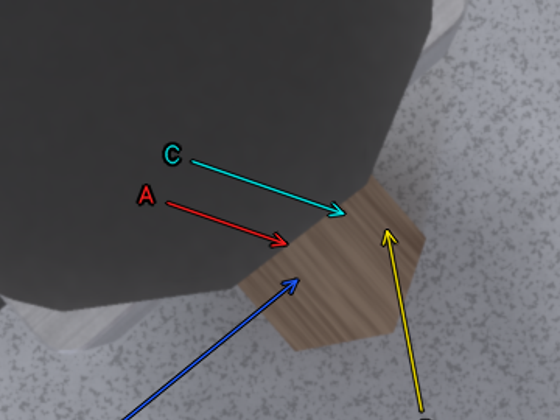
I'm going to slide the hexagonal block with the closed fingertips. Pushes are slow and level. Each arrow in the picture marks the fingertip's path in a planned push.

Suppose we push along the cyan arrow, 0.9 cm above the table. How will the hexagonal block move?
It slides, and turns clockwise by about 35° (seen from above).
